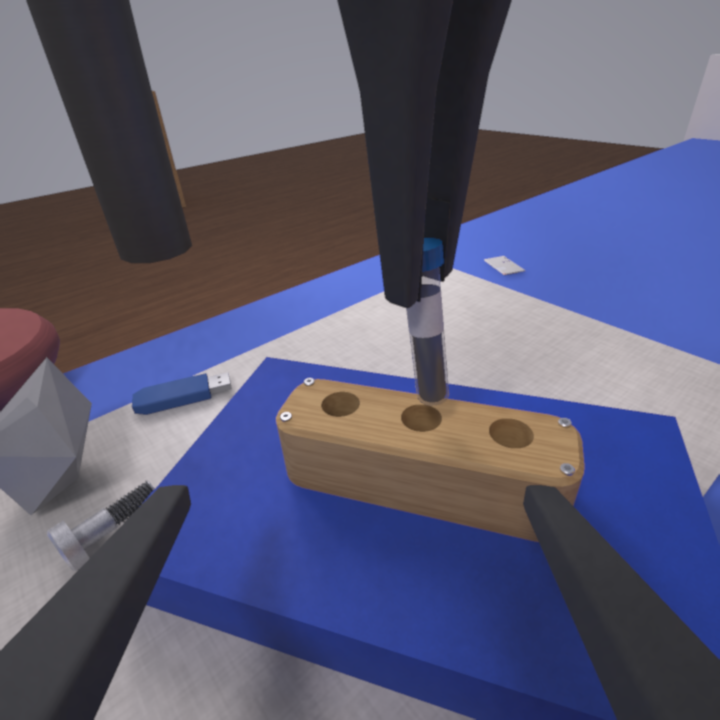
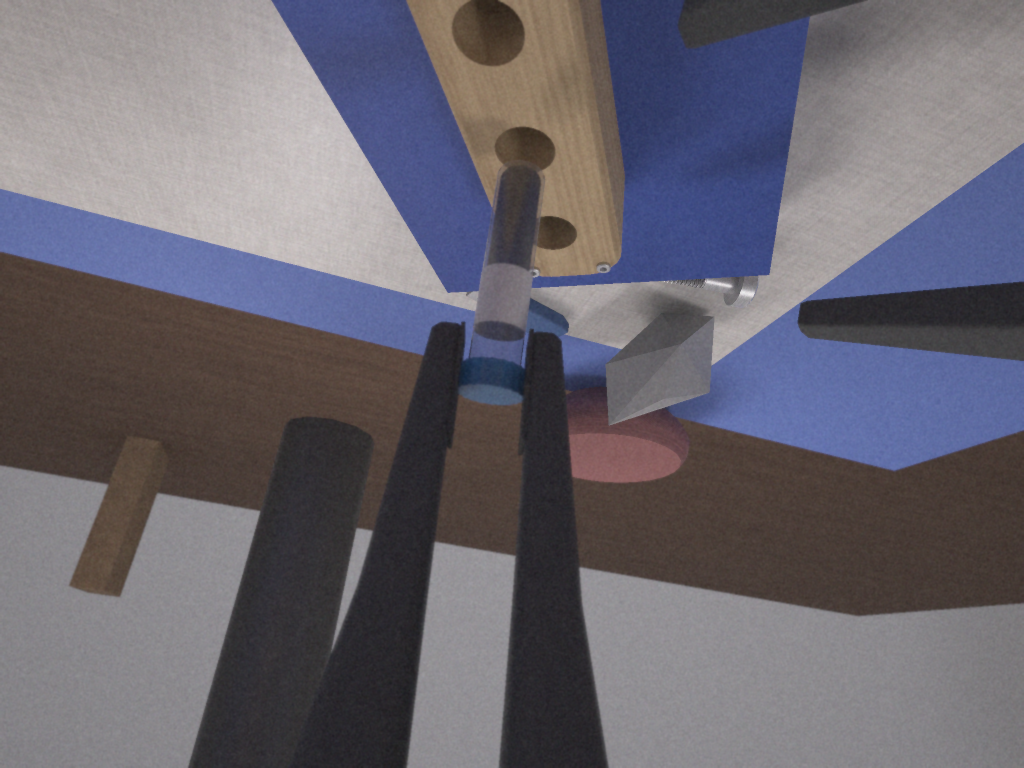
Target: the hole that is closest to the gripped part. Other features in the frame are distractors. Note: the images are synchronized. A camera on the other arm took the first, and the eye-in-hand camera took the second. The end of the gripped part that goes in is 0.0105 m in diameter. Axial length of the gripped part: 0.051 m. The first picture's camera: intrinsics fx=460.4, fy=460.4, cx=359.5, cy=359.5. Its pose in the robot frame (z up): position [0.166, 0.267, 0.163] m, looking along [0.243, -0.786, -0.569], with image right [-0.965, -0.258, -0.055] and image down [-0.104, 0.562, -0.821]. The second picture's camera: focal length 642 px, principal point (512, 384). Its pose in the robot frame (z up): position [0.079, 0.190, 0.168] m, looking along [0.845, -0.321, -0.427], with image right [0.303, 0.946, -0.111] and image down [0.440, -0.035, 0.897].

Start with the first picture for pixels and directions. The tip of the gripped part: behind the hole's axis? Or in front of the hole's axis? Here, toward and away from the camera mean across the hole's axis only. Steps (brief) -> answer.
The first picture: tip at (433, 397), hole at (421, 417)
The second picture: tip at (521, 173), hole at (525, 150)
Let g be the gap along the axis, d the offset away from the first picture's camera, and s the offset to the right in the first picture
s ≈ 3.7 mm
In the first picture it looks 6.8 mm out along the axis: 0.74 g + 0.67 d - 0.01 s = 6.8
In the second picture it looks 0.0 mm across the axis (right is positive): -0.87 d - 0.49 s = 0.0
Solving: g = 11.1 mm, d = -2.1 mm
Answer: In front
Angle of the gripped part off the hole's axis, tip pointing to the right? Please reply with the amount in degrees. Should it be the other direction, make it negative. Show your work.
Tip at (433, 397)
30 mm back along its center line: (424, 313)
If it were straight, that would be at (436, 316)
The difference has a component of 12.2 px to the left
At about 3.46 px/mm, that's 12.2 / 3.46 = 3.5 mm
Its back end leans asin(3.5 / 30) = 7° that way, so its tip points to the right
Answer: 7
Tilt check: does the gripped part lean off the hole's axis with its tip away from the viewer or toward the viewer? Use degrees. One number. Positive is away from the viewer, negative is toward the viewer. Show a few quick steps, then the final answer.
If it were straight, the gripped part would be seen about 51° from end-on
It's seen about 55° from end-on
Its back end leans 55 - 51 = 4° away from the viewer, so its tip points toward the viewer
Answer: -4
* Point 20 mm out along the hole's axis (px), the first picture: (422, 370)
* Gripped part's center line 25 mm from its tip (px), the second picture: (507, 276)
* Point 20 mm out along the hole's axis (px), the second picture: (515, 219)
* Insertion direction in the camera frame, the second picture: [0.11, -0.90, 0.43]
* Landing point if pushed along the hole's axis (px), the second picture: (526, 136)
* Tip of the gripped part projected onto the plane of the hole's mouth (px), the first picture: (432, 422)
